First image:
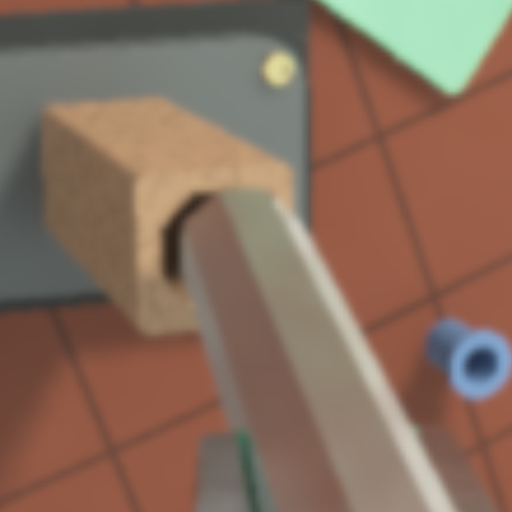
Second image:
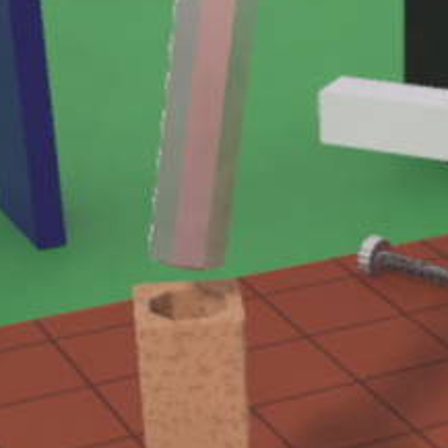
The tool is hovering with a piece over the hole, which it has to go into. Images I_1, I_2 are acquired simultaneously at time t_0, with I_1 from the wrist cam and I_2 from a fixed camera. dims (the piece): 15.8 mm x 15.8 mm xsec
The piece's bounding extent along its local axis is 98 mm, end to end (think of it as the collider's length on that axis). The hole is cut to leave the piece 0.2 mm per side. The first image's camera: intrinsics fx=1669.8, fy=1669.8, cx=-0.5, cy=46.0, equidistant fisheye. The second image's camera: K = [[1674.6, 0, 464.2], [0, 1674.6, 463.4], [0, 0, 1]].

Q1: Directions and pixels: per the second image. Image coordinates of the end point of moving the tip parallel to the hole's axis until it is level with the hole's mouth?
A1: (189, 308)
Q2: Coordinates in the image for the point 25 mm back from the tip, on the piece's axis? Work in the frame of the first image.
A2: (269, 313)
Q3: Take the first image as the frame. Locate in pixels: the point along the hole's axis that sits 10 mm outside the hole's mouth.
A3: (238, 266)
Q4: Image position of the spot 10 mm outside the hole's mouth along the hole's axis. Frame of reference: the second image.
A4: (185, 259)
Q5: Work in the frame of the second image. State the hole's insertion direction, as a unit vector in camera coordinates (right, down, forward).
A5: [-0.02, 0.87, 0.50]
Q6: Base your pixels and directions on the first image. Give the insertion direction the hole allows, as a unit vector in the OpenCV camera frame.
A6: [-0.18, -0.11, 0.98]
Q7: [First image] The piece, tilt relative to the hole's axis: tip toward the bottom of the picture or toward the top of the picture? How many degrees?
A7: Up, 6 deg
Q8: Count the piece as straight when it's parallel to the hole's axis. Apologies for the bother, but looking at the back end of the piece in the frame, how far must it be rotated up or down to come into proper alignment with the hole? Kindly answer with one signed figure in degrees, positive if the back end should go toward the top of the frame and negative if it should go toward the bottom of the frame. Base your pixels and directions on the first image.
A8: +6°
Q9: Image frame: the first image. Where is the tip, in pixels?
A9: (240, 244)
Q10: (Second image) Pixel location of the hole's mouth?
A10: (188, 302)
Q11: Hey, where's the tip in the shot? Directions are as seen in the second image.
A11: (186, 258)
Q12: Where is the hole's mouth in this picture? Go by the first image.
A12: (216, 249)
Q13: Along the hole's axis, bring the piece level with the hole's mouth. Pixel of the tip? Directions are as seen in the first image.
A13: (214, 226)
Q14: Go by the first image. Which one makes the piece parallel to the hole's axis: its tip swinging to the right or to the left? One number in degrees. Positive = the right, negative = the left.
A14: -10
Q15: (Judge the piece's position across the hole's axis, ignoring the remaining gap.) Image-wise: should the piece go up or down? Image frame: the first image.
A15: Down
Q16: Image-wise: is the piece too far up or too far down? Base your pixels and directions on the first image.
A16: Too far up
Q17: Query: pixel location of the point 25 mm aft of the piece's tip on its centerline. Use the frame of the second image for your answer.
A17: (199, 142)
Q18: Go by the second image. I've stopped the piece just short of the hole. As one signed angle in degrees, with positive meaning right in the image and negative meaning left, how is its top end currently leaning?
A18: 10°
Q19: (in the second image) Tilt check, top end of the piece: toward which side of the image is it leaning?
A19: Right
